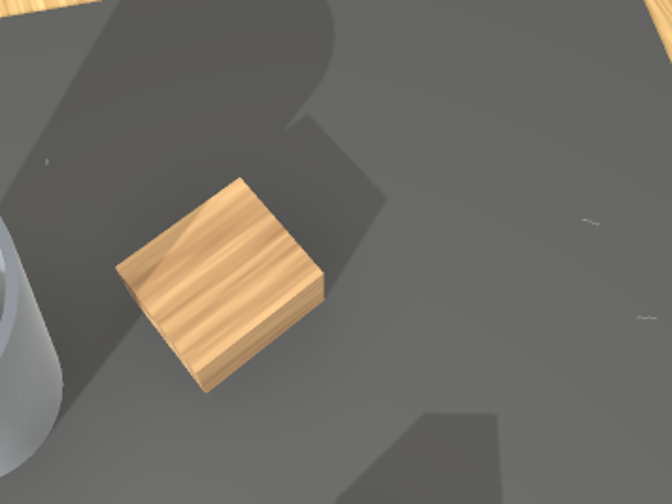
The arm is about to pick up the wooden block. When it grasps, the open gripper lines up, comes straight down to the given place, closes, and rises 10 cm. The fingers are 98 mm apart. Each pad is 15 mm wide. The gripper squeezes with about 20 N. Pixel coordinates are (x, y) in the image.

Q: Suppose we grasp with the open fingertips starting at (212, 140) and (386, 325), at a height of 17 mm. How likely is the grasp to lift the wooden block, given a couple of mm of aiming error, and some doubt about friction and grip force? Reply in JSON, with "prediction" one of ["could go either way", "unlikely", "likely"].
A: {"prediction": "could go either way"}
